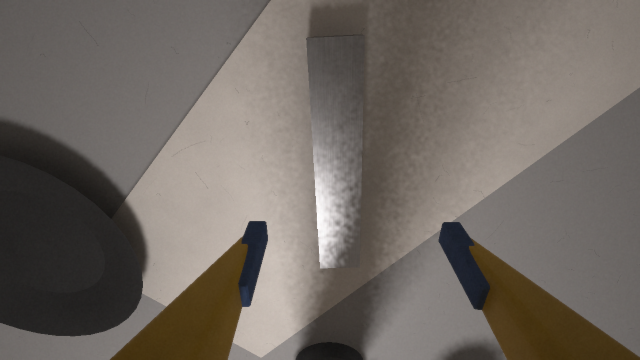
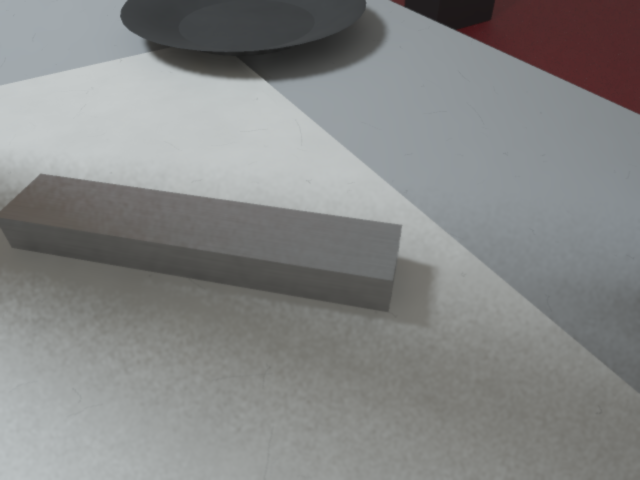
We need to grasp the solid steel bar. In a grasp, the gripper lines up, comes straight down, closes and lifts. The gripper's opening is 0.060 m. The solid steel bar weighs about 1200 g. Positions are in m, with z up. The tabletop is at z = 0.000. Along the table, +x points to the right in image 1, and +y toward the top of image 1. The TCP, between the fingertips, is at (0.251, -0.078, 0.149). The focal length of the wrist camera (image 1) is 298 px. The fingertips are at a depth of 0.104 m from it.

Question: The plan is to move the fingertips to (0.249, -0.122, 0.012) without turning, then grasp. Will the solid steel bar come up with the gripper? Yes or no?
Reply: Yes

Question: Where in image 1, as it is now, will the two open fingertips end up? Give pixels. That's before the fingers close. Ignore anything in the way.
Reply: (298, 173) and (370, 173)
